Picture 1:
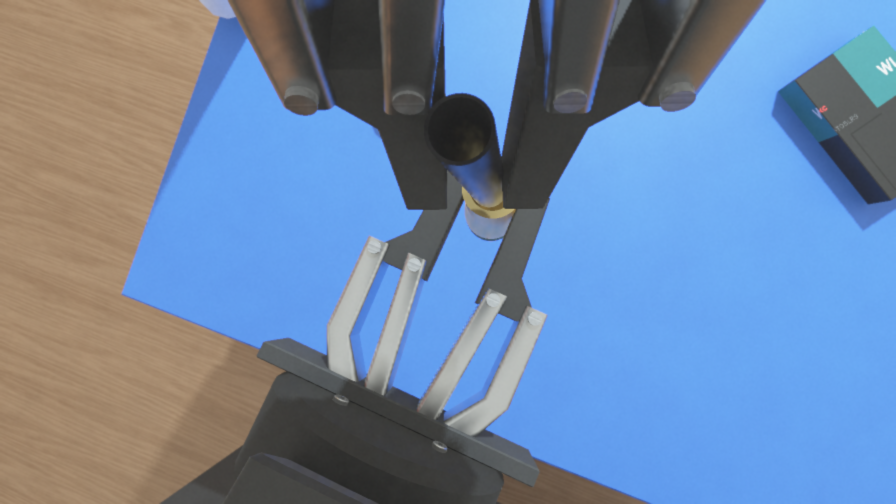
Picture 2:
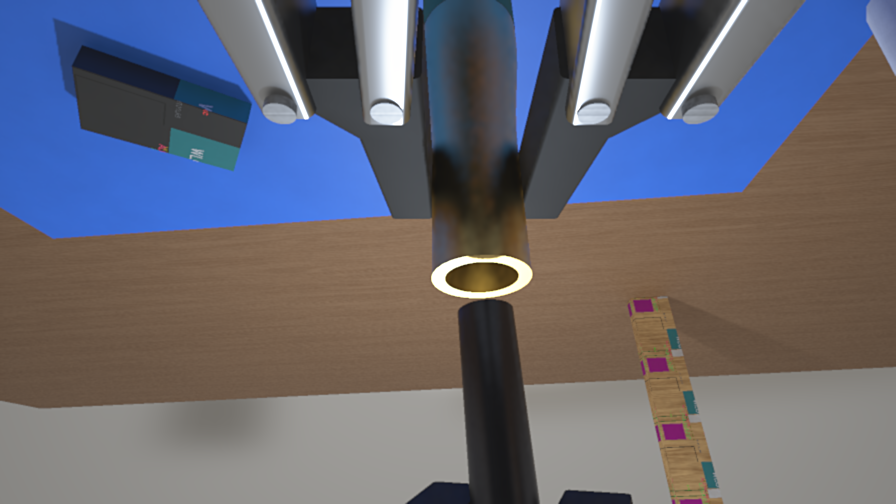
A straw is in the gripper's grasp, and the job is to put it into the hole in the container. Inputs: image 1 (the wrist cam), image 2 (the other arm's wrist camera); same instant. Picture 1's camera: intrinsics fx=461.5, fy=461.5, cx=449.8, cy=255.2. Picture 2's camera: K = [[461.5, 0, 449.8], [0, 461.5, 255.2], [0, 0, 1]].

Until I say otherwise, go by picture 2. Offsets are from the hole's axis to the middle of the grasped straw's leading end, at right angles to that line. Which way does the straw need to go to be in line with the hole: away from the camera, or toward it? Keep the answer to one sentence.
It needs to go away from the camera.

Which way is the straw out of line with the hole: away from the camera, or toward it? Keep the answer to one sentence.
It is out of line toward the camera.

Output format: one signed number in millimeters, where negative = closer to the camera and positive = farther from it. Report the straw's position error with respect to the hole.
-2.1

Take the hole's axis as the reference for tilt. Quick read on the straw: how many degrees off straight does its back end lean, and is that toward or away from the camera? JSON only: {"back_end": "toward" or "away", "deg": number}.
{"back_end": "toward", "deg": 3.5}

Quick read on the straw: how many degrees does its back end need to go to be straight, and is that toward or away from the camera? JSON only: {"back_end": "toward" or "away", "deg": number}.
{"back_end": "away", "deg": 3.5}

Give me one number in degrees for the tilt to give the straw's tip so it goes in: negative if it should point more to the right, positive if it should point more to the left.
-2.4°

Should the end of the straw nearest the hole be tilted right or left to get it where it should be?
right

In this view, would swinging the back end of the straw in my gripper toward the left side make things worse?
No
